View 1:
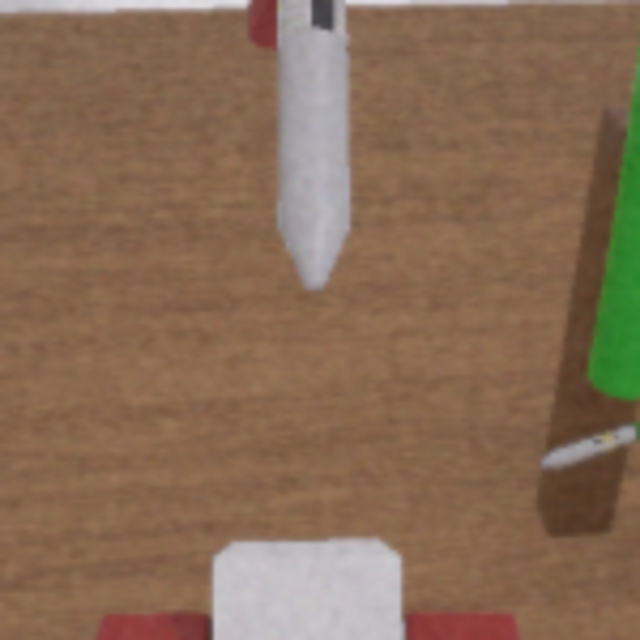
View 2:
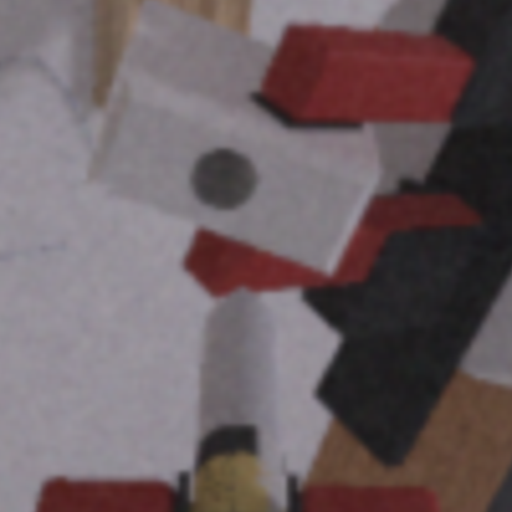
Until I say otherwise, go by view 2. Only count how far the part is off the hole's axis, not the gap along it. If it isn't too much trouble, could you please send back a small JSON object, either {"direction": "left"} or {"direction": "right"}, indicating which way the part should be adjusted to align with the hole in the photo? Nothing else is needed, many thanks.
{"direction": "left"}
